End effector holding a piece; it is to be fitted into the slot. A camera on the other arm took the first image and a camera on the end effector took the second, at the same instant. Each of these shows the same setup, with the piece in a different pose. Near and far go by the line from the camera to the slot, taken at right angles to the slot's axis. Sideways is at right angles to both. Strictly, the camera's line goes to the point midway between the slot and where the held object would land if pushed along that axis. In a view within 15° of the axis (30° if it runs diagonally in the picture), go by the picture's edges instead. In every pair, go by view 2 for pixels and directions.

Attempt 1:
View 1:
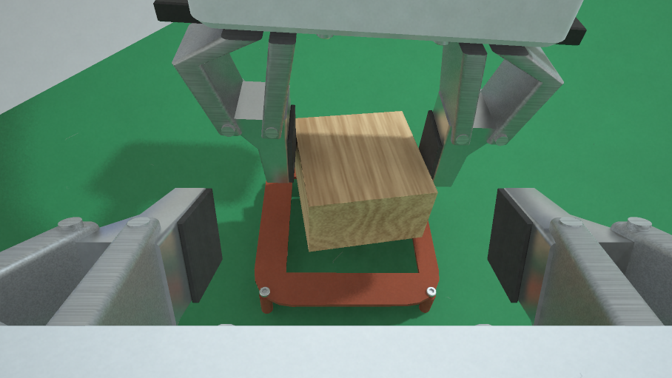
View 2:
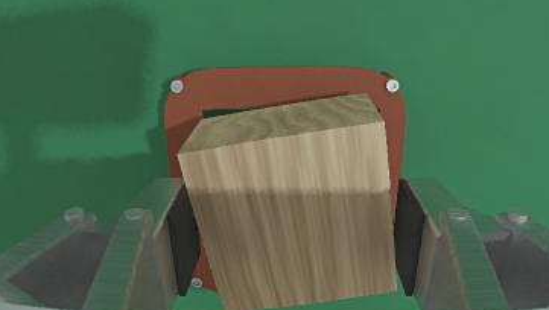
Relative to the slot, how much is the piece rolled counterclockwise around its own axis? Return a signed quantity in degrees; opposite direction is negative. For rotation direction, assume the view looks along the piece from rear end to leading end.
9

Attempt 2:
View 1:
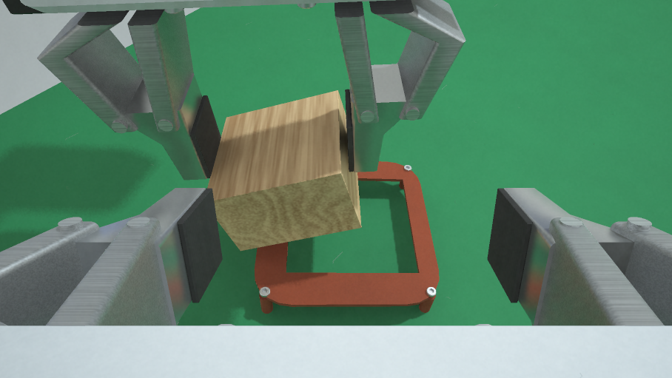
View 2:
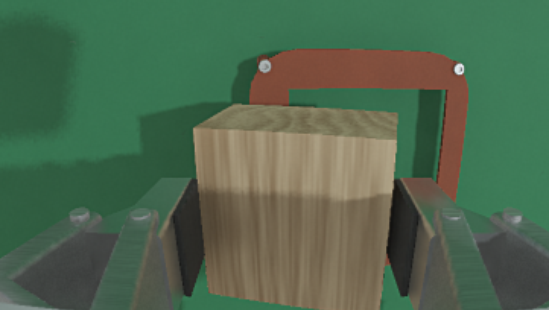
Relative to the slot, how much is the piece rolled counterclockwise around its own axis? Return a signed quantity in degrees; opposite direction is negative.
0

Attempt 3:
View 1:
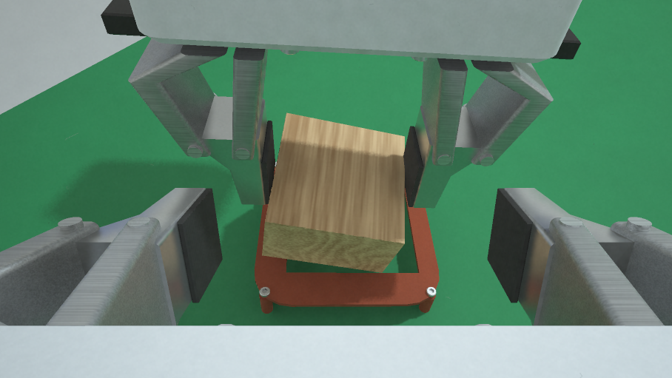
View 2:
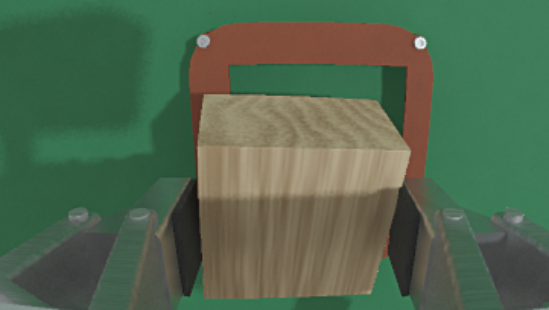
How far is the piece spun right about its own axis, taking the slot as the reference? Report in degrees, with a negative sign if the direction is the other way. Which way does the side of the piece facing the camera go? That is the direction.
5
